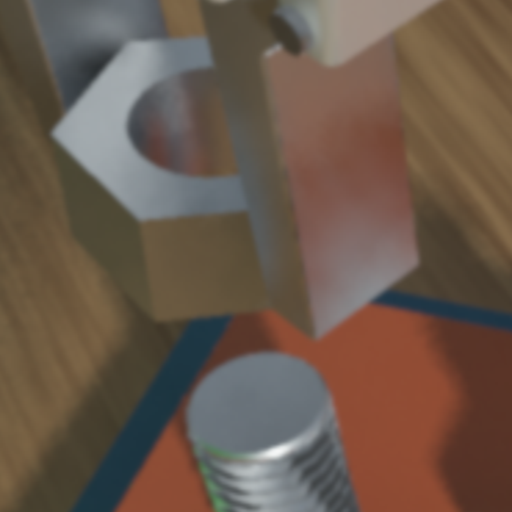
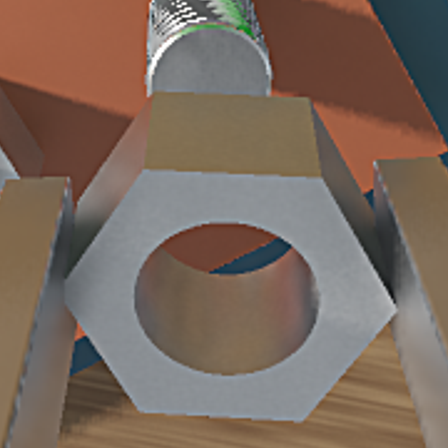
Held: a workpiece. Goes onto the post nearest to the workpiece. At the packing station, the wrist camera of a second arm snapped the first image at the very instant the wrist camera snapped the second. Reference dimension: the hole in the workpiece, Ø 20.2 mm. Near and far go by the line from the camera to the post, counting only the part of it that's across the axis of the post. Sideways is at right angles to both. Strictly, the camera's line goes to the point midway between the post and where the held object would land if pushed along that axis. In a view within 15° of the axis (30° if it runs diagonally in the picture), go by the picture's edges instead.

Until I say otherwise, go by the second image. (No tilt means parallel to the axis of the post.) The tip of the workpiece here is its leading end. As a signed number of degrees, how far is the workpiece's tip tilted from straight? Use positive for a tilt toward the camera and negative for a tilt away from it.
+5°
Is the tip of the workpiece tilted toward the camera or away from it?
toward
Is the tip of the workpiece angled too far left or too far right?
Too far right
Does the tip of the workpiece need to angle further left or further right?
Further left
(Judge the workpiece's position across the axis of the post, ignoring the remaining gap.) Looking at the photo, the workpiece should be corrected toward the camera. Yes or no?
Yes
